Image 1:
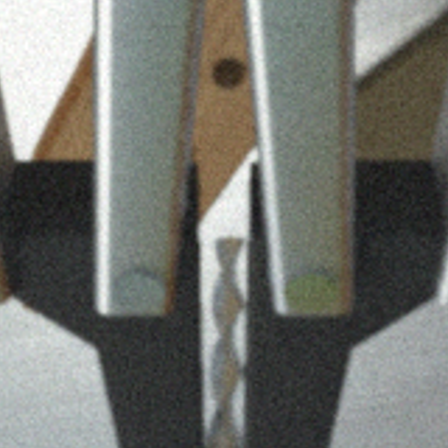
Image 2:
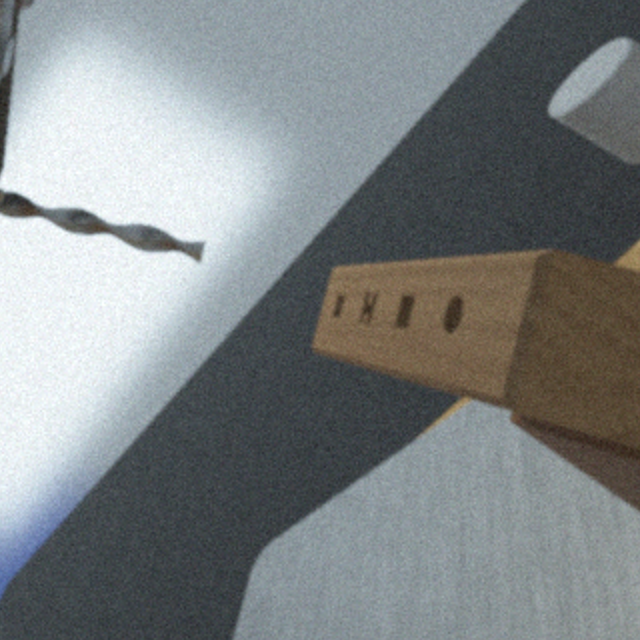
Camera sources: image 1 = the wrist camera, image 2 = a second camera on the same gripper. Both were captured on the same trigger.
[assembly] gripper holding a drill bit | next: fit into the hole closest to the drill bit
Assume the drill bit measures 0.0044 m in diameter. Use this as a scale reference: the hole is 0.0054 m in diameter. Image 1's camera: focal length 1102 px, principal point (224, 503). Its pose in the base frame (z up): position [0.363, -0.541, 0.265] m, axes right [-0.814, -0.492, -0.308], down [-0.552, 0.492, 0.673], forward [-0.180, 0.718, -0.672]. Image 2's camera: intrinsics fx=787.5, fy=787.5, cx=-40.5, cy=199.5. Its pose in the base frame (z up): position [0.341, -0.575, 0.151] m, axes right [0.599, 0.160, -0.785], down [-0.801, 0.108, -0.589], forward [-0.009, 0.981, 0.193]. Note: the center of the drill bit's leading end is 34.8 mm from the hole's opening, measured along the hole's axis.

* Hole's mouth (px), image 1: (229, 74)
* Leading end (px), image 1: (229, 240)
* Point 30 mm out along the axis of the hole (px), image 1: (230, 206)
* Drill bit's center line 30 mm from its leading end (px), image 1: (225, 425)
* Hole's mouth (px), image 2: (452, 315)
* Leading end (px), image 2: (203, 252)
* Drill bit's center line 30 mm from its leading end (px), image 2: (14, 205)
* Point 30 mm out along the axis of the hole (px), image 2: (238, 255)
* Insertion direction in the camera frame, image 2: [0.95, 0.27, -0.18]
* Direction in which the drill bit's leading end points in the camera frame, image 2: [0.94, 0.23, -0.26]
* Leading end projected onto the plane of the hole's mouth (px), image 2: (446, 320)
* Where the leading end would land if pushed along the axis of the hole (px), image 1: (229, 84)
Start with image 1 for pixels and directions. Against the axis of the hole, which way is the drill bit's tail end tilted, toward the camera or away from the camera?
Away
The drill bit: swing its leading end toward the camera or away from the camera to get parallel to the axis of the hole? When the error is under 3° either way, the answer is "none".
Away
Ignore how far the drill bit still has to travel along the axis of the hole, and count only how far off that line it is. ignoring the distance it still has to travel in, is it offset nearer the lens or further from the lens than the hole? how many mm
further from the lens, 1.8 mm
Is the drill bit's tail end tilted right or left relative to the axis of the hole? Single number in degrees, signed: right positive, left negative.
-1
